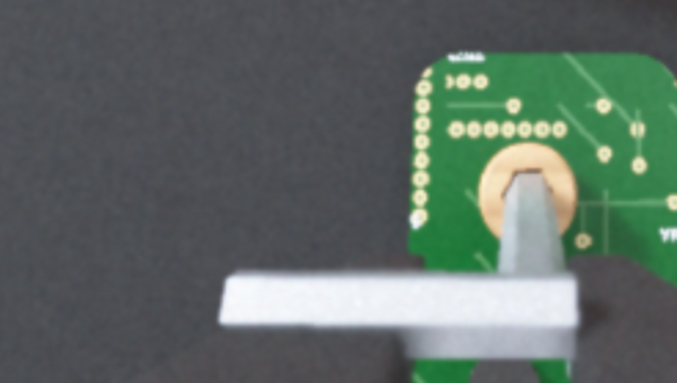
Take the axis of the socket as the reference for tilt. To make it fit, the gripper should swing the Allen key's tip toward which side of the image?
Left
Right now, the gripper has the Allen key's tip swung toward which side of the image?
Right
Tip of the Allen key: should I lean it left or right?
Left.
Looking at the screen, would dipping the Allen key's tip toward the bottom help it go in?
Yes
